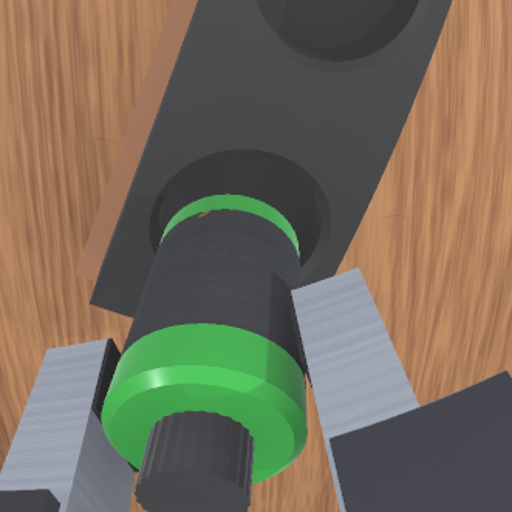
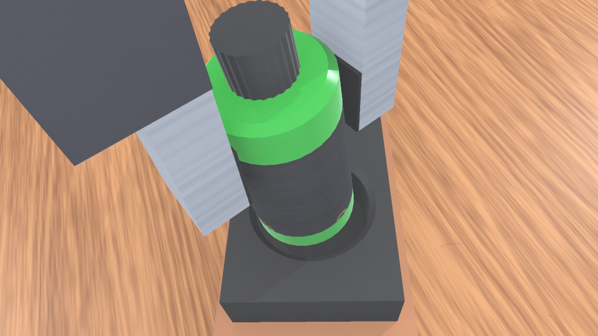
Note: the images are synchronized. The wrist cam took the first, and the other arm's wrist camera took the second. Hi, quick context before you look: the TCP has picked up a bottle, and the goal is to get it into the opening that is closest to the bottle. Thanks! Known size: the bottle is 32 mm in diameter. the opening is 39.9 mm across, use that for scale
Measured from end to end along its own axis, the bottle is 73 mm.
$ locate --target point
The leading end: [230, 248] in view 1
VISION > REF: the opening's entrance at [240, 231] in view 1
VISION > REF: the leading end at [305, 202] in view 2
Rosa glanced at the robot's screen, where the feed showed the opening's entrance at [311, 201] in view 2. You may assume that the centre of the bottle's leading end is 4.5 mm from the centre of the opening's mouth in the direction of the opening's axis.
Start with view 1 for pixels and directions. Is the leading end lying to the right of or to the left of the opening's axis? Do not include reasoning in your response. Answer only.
Left
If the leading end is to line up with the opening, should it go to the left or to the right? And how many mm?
2.9 mm right
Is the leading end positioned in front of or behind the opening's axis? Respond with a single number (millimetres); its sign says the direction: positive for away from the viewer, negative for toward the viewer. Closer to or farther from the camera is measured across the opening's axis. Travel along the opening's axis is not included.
+2.1
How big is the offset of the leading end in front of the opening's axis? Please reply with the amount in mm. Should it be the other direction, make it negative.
-2.1
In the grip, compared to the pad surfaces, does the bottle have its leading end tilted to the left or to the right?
Right
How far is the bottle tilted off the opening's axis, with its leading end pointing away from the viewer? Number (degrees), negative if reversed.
-1
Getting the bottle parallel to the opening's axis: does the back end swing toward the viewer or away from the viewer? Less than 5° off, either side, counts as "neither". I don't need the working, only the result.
neither
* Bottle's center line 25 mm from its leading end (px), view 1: [221, 311]
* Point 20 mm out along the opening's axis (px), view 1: [245, 275]
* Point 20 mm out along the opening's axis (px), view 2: [308, 167]
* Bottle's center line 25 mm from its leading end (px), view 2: [292, 162]
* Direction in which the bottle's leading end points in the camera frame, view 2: [0.16, 0.53, 0.83]
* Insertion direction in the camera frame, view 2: [0.08, 0.59, 0.80]
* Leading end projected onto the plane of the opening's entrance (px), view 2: [306, 209]
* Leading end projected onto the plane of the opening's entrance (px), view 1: [229, 239]
